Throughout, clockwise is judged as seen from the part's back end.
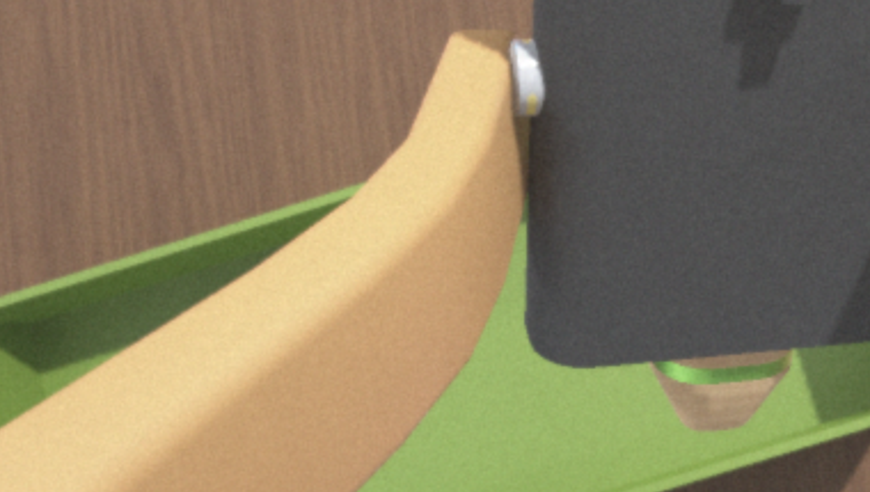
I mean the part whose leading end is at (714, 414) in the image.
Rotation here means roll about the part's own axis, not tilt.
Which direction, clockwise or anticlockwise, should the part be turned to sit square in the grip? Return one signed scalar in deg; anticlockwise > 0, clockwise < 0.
-16
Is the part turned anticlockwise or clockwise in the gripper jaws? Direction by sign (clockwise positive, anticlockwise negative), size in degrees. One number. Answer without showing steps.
-16
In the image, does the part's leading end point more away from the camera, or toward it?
away
